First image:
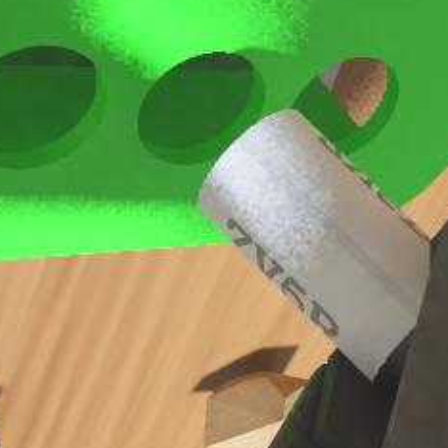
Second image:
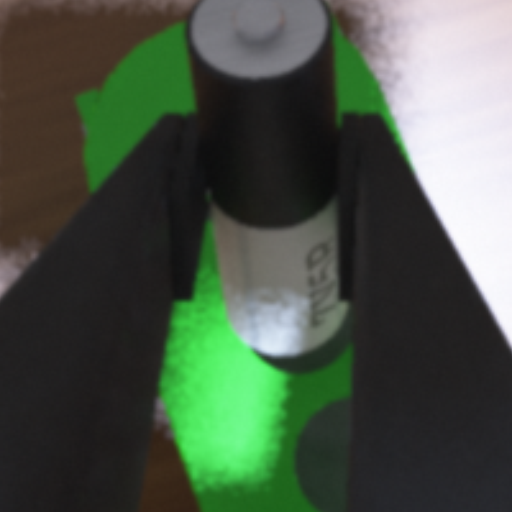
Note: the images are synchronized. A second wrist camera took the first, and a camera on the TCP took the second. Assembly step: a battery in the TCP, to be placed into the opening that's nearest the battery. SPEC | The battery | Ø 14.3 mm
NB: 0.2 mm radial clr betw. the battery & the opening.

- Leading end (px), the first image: [248, 159]
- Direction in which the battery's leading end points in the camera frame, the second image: [0.01, 0.68, 0.73]
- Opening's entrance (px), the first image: [202, 110]
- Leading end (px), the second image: [286, 302]
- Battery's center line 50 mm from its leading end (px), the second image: [259, 24]

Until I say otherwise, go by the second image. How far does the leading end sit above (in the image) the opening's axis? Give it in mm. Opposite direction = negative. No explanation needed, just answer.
0
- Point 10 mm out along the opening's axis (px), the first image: [243, 167]
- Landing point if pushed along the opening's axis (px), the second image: [290, 313]
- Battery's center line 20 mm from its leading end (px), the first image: [384, 293]

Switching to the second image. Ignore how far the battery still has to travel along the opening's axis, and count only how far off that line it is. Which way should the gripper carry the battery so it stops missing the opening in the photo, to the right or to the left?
It should carry it to the right.
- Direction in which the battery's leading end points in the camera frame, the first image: [-0.71, -0.69, 0.16]
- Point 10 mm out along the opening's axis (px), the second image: [294, 301]
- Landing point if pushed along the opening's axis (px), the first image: [207, 102]
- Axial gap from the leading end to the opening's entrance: 10 mm

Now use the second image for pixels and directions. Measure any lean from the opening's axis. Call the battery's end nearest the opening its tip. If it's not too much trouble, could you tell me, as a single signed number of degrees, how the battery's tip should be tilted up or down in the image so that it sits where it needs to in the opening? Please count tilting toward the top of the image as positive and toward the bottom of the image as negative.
+24°
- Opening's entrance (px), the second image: [299, 312]

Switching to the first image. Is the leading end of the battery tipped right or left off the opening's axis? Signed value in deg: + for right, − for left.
-10

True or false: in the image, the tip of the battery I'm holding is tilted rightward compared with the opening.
False
